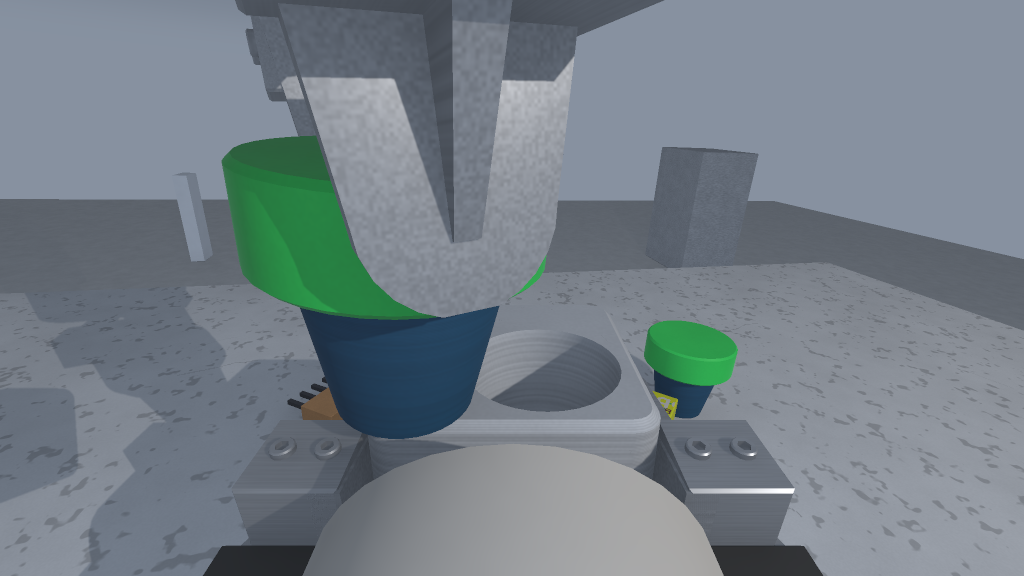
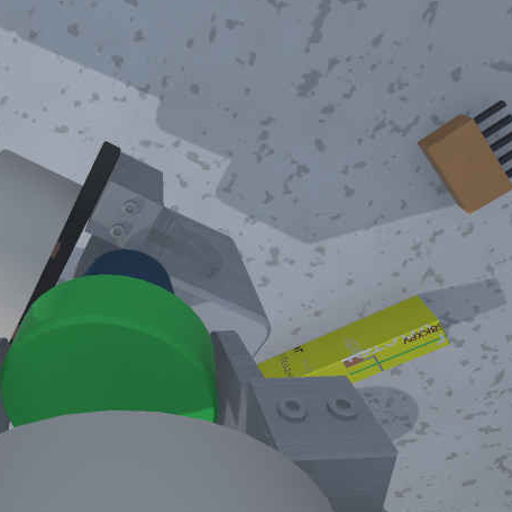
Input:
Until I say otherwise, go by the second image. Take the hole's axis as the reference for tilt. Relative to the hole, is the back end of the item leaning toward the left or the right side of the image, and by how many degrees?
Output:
Toward the left side, 6 degrees

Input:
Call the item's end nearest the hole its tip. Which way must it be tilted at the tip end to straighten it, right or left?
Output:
left

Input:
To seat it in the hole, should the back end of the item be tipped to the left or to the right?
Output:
right

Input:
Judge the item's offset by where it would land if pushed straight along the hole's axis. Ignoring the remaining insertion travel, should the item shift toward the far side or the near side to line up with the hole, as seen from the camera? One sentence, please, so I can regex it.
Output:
It should shift toward the far side.

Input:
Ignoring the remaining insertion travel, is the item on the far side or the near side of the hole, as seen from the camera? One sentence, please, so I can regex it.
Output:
It is on the near side.

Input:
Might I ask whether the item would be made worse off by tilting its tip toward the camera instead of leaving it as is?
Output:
Yes
